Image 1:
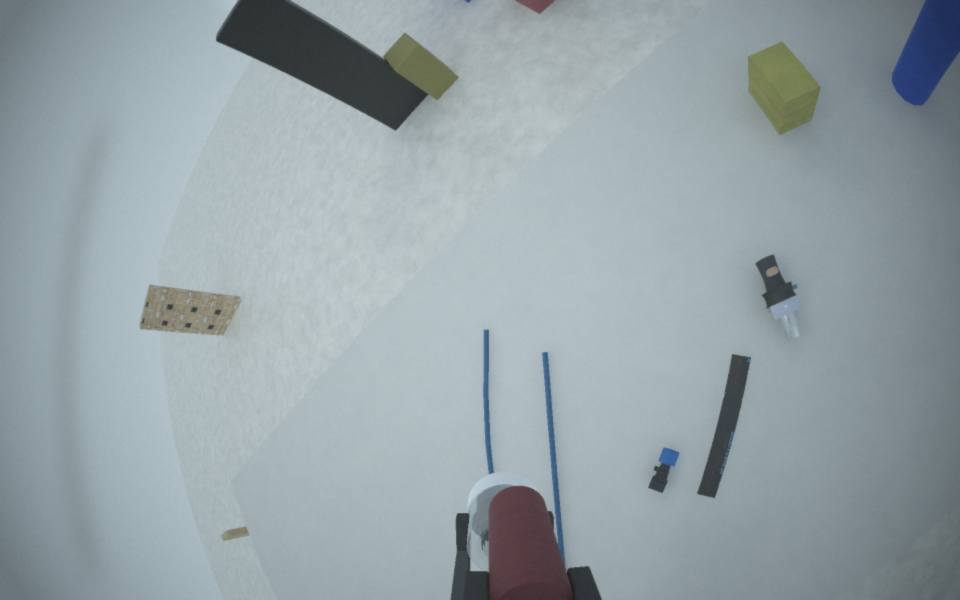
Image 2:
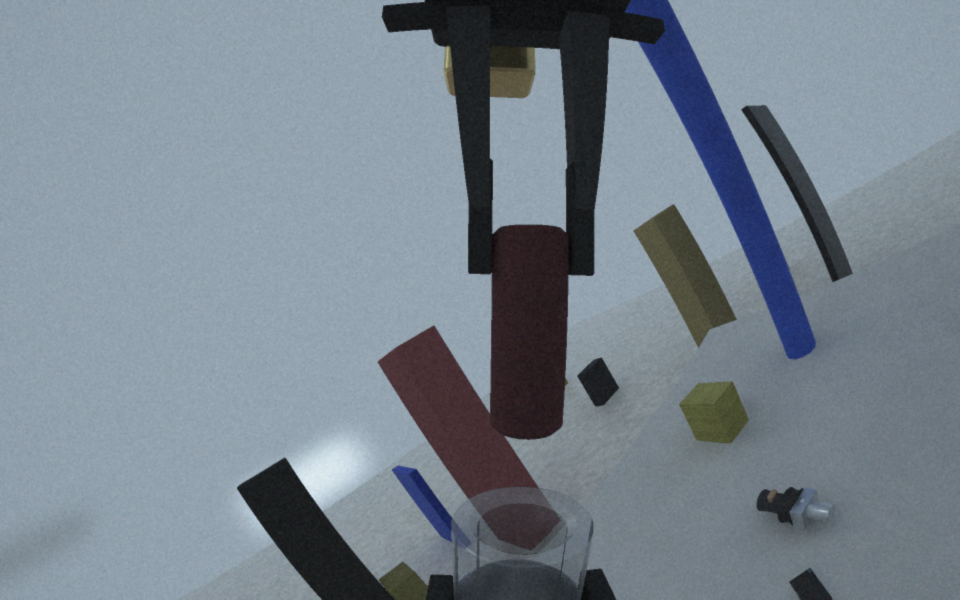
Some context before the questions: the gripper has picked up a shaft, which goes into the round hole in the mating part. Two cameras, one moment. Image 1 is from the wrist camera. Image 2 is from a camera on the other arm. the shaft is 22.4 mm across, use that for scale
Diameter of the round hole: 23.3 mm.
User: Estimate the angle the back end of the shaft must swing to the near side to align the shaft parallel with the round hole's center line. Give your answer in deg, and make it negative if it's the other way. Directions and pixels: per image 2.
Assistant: 1
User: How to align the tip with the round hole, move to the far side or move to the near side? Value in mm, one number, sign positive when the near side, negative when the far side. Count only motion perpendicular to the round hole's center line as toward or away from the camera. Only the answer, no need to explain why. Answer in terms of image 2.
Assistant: 28.9
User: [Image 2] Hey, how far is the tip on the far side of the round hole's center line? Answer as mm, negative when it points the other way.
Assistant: 28.9
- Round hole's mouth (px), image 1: (506, 546)
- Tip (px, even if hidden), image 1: (517, 508)
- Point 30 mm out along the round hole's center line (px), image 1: (509, 586)
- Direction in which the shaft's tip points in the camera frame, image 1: [0.02, 0.04, 1.00]
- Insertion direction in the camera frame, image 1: [0.02, 0.03, 1.00]
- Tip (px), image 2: (526, 428)
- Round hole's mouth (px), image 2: (522, 520)
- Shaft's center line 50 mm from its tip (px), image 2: (530, 263)
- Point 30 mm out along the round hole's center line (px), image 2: (528, 414)
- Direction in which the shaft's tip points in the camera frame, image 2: [-0.01, 1.00, 0.05]
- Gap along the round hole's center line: 14.6 mm
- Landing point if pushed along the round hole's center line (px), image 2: (523, 469)
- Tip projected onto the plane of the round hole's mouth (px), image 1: (514, 492)
